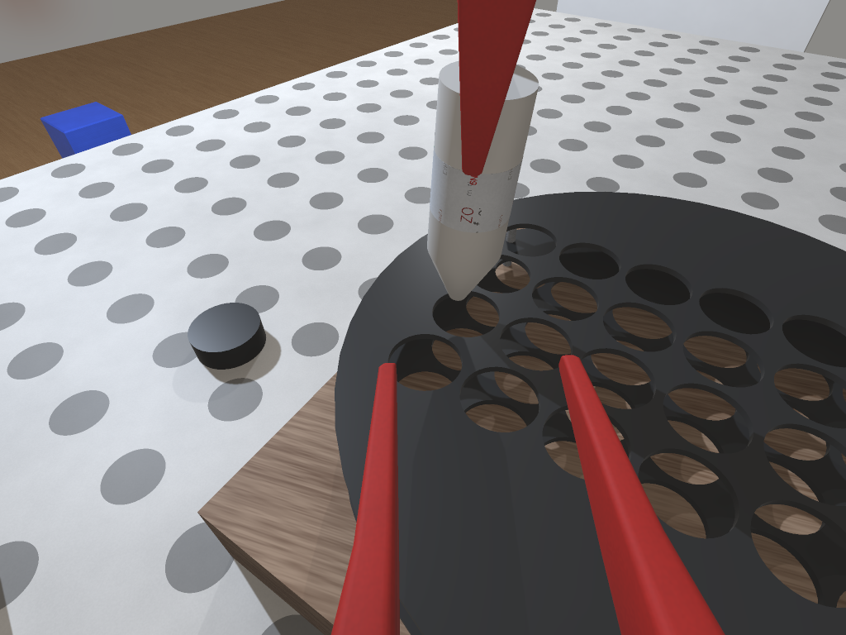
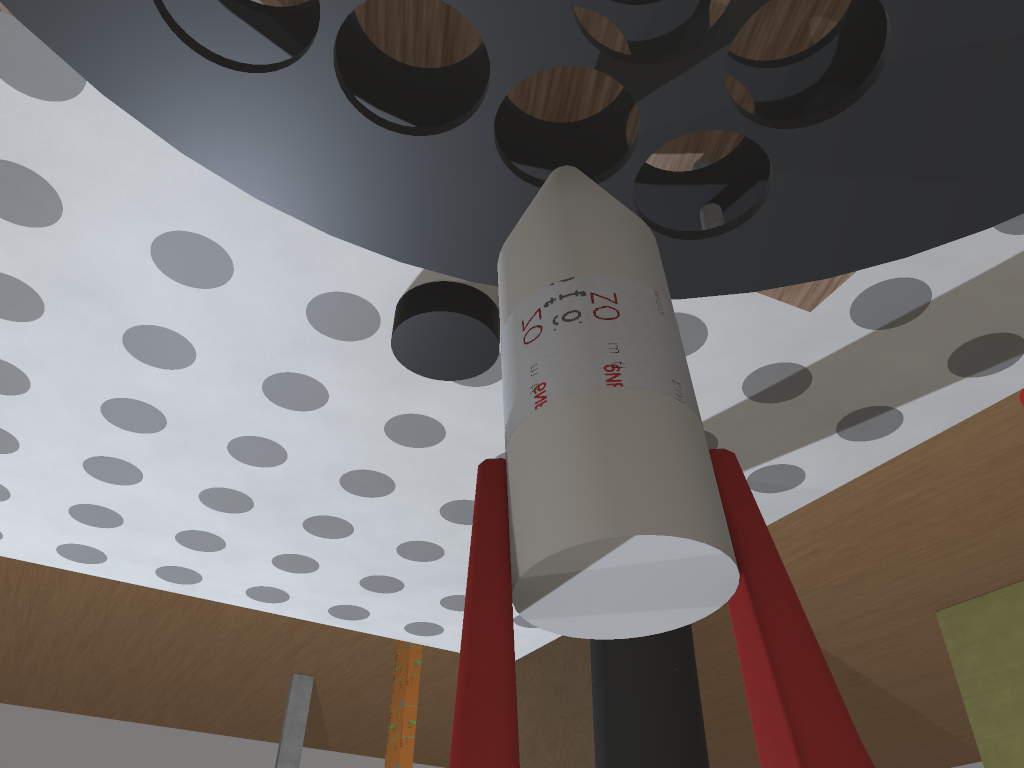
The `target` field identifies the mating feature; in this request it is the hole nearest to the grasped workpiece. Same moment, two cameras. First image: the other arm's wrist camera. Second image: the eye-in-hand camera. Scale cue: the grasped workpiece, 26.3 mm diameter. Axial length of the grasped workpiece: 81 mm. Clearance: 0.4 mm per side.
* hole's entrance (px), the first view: x=465, y=312
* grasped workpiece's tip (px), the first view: x=457, y=294
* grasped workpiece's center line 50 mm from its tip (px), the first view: x=473, y=182
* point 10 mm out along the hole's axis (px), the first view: x=467, y=294
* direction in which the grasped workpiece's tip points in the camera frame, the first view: [-0.05, 0.67, 0.74]
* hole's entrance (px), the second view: x=566, y=133
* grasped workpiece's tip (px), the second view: x=565, y=181
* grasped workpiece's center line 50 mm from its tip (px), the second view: x=595, y=389
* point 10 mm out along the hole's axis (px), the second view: x=567, y=167
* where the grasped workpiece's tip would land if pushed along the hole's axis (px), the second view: x=564, y=150
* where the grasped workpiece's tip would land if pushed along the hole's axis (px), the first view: x=456, y=311
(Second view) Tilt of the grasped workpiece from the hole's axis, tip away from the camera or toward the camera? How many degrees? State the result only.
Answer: away, 3°
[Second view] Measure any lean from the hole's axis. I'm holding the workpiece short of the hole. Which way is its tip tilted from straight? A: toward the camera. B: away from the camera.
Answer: B
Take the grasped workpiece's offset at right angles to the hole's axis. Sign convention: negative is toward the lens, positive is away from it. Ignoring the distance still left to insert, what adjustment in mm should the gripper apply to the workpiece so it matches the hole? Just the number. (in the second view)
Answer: -3.8
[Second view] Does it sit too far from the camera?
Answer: Yes.
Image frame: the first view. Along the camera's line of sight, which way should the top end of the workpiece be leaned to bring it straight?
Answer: Away from the camera
